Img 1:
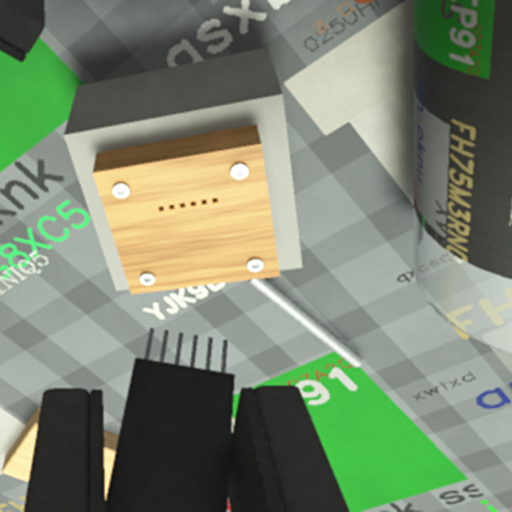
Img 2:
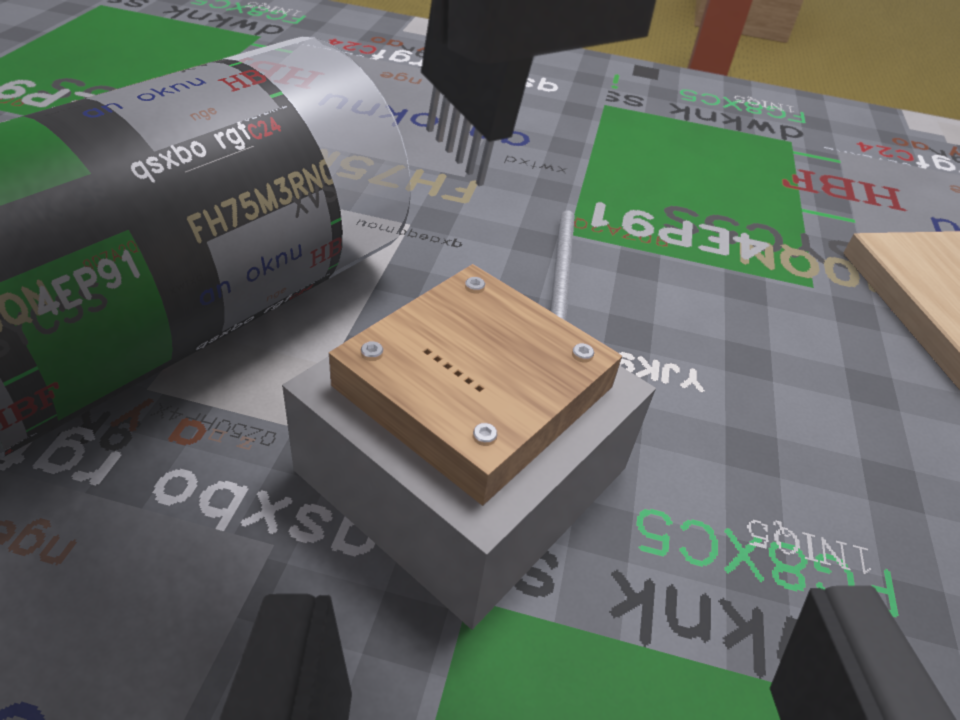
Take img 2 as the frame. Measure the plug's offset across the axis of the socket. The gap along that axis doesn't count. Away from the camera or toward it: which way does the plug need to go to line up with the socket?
away

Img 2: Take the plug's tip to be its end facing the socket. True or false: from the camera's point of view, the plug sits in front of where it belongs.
True

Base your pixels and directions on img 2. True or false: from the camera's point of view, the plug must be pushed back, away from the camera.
True

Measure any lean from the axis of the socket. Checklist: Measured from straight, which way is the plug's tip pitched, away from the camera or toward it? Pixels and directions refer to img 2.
The tip is pitched 4° away from the camera.

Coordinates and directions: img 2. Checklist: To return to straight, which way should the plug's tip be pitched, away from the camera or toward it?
The tip should be pitched 4° toward the camera.

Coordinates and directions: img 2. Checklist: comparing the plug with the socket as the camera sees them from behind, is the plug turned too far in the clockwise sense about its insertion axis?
Yes

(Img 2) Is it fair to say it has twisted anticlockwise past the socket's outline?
No

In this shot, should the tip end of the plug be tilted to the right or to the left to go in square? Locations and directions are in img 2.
It should be tilted to the right.

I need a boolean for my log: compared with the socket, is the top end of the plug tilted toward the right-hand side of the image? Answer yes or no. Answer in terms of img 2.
yes

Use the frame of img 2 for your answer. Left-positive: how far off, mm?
2.8 mm

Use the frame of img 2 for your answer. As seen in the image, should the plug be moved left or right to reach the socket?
Right

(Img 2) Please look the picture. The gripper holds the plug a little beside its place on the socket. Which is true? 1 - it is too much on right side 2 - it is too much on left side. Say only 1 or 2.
2
